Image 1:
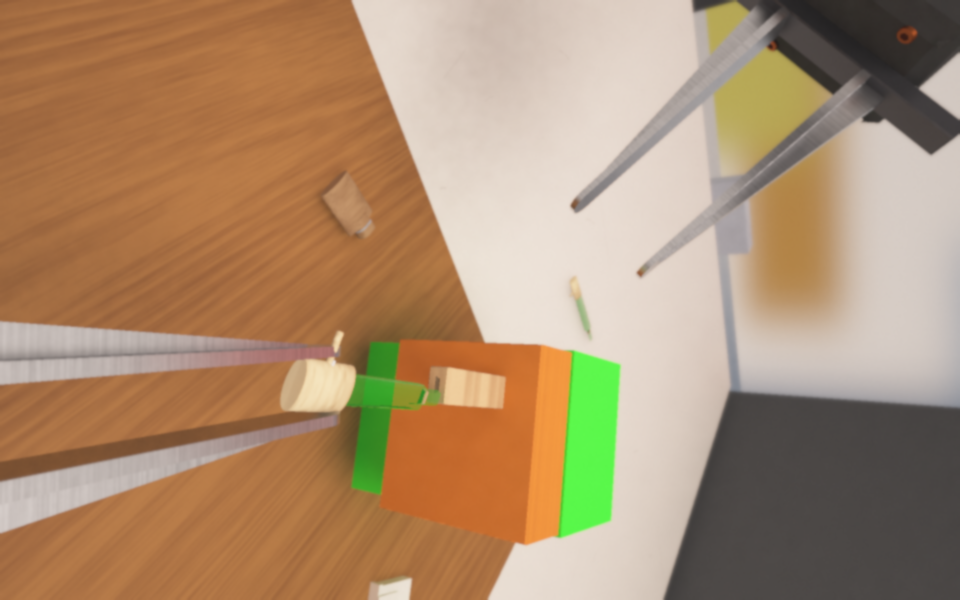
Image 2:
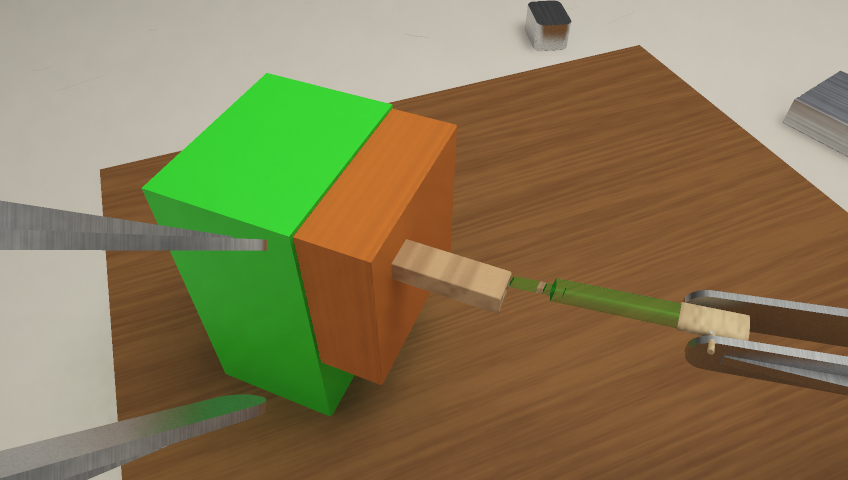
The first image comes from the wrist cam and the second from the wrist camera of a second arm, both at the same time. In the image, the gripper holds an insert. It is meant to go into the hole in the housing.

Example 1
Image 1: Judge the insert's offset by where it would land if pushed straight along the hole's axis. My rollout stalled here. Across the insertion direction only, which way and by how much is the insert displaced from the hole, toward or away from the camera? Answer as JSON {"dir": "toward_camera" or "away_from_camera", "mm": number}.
{"dir": "toward_camera", "mm": 1.2}
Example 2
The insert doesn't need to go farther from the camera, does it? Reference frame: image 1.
Yes, it does.
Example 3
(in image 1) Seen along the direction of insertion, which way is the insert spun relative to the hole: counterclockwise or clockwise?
It's spun clockwise.
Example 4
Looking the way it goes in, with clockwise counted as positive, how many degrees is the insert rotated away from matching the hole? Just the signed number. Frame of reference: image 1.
+15
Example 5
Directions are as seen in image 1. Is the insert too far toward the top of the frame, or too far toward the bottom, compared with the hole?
Too far toward the bottom
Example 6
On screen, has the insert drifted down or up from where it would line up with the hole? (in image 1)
Down
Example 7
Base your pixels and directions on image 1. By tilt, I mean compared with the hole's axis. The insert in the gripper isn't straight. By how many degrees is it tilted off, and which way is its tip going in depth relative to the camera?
10°, tip away from the camera
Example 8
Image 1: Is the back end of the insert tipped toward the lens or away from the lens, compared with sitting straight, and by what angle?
Toward the lens, 10°
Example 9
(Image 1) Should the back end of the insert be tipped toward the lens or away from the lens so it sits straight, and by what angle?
Away from the lens, 10°
